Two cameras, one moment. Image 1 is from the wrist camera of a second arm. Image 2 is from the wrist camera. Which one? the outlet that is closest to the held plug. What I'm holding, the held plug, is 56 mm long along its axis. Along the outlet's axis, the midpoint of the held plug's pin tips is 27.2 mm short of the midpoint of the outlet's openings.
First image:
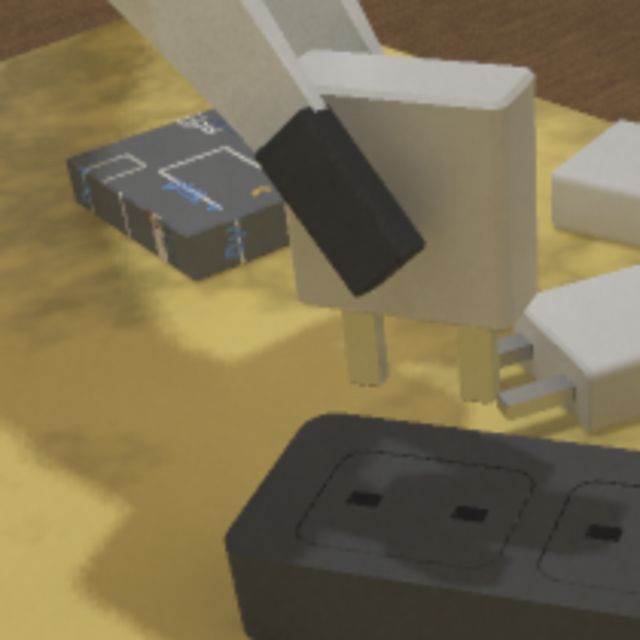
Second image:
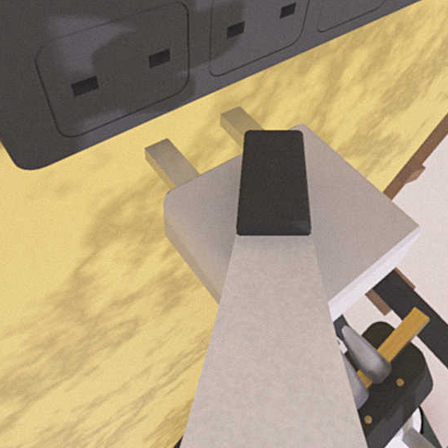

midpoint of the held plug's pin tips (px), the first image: (424, 390)
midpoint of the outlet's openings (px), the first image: (416, 506)
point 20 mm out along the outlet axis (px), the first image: (407, 418)
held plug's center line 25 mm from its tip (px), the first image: (414, 260)
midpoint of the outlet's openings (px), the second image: (124, 71)
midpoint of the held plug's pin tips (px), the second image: (193, 130)
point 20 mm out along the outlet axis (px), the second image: (163, 117)
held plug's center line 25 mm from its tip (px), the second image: (255, 195)
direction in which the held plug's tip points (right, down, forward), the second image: [-0.65, -0.63, 0.43]
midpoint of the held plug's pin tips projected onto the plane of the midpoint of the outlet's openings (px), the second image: (138, 68)
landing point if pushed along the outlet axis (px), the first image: (435, 511)

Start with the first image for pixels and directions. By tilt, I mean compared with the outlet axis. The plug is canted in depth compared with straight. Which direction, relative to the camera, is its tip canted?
Toward the camera

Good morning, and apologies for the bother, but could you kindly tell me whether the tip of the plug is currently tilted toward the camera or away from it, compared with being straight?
Toward

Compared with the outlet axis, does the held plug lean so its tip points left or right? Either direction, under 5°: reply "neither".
neither

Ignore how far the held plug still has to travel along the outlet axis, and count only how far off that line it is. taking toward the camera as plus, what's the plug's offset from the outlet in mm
+2.4 mm

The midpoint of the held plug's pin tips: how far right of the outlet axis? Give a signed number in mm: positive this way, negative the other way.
3.7

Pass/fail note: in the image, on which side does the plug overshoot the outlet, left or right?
Right
